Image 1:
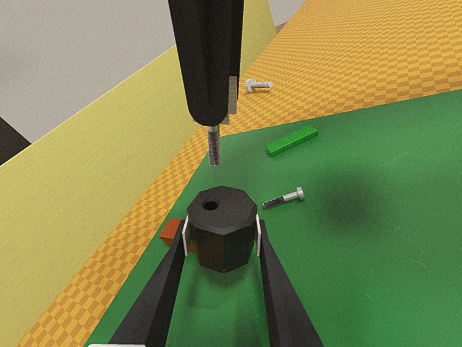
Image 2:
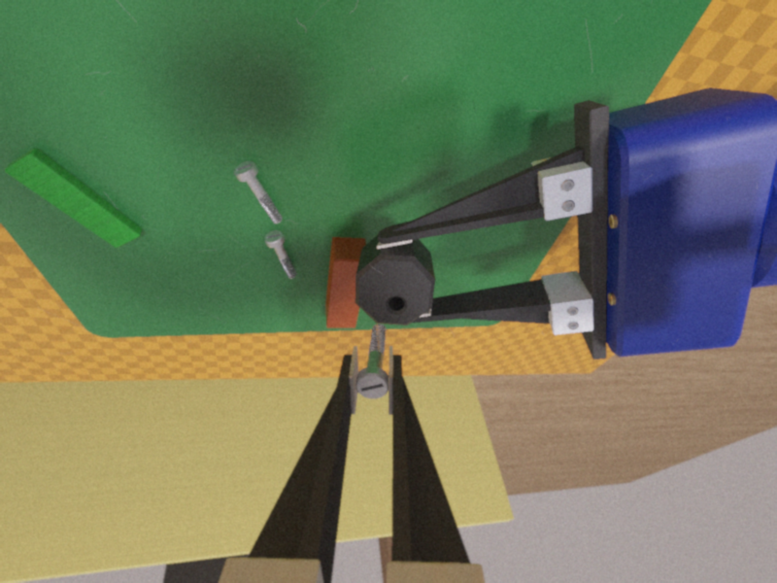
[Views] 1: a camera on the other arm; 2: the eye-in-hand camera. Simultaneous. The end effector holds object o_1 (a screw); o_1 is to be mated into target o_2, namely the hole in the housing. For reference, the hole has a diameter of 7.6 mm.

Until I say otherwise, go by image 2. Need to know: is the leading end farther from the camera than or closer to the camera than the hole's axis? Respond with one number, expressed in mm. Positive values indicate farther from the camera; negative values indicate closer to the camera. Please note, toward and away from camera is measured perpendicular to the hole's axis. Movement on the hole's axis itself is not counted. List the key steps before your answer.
Image 2: leading end at (379, 329), hole at (396, 305)
Image 1: leading end at (214, 163), hole at (210, 203)
Let g be the gap along the axis, d the offset away from image 2's camera, and s the offset to the right in image 2
s ≈ -7.0 mm
In image 2 it looks 10.2 mm out along the axis: 0.5 g + 0.86 d + 0.03 s = 10.2
In image 1 it looks 20.5 mm out along the axis: 0.75 g + 0.28 d - 0.6 s = 20.5
Solving: g = 22.0 mm, d = -0.7 mm
Answer: -0.7
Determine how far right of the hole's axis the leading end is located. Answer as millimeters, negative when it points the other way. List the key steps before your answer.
Leading end at (379, 329), hole at (396, 305)
Gap along the axis ≈ 22.1 mm
Pushed straight in, it lands at (381, 303)
Its miss has a component of 14.9 px left
Scale that way ≈ 2.14 px/mm
Offset = 14.9 / 2.14 = 7.0 mm
Answer: -7.0
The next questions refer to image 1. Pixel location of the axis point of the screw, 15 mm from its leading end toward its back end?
(213, 136)
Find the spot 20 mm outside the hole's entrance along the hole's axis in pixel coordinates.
(208, 173)
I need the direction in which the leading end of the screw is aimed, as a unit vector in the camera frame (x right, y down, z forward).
[0.00, 0.82, 0.57]
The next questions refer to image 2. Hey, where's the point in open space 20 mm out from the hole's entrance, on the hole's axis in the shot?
(395, 329)
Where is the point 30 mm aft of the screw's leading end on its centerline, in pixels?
(373, 376)
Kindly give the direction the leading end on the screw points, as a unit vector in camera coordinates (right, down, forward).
[0.06, -0.48, 0.88]
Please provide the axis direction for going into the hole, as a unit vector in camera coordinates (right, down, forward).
[0.04, -0.49, 0.87]
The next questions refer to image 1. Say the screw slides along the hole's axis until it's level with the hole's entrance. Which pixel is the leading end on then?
(216, 196)
